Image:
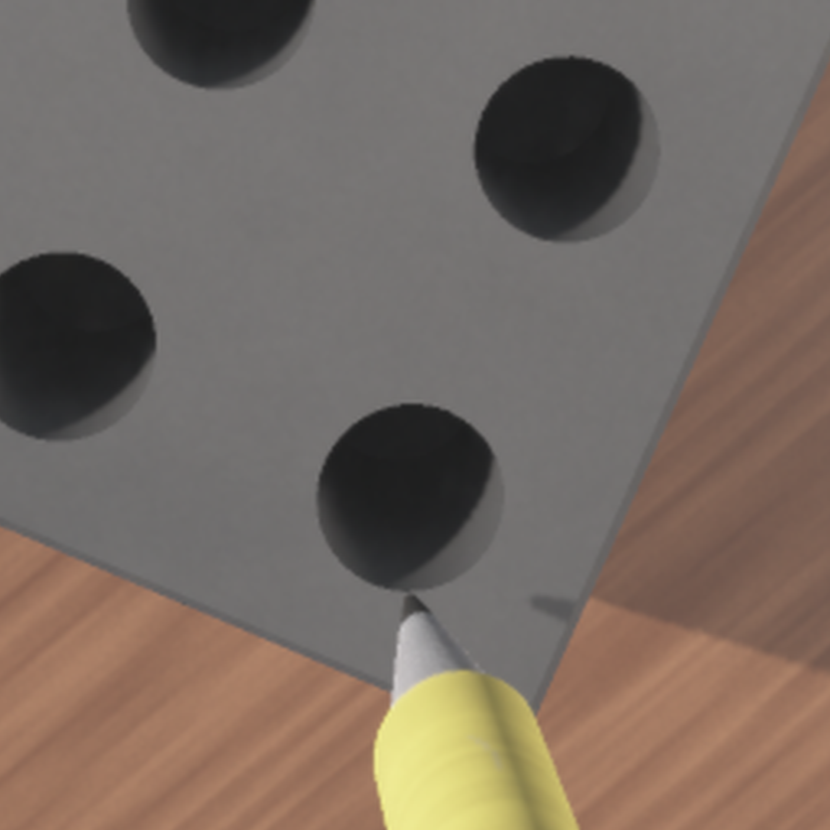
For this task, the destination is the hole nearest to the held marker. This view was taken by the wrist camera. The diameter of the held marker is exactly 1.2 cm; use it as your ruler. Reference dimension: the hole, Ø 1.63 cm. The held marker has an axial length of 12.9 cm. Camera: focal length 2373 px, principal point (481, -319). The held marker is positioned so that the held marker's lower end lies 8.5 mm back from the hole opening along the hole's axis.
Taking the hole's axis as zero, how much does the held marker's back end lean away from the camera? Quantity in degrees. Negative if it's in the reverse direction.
1
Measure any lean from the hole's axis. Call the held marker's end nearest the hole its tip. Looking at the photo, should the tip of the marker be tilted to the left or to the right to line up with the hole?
To the right.
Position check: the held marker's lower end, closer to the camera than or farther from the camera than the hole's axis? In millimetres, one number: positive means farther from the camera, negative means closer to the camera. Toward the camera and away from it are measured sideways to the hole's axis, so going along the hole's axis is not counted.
5.6
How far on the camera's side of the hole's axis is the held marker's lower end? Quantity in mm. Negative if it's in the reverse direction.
-5.6
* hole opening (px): (410, 497)
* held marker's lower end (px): (410, 600)
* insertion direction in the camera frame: [-0.07, 0.00, 1.00]
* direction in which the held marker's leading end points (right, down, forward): [-0.15, 0.00, 0.99]
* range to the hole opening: 21.7 cm
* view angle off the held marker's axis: 22°
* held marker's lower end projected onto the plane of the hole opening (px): (407, 563)
